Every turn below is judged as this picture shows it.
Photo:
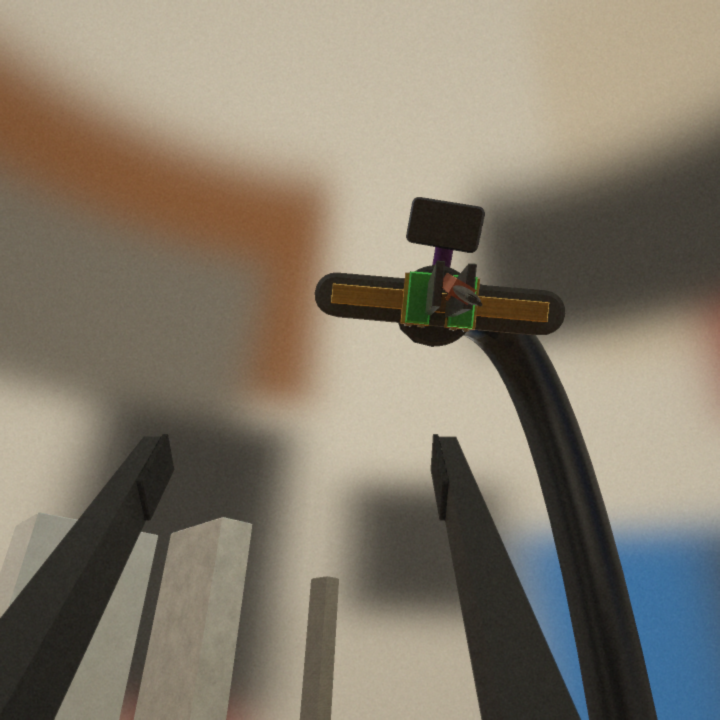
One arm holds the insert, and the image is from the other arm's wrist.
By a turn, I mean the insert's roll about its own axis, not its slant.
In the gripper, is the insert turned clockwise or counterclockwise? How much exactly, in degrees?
Clockwise, 26°
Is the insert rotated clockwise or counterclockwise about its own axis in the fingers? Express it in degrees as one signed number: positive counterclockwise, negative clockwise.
-26
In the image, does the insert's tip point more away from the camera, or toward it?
Toward
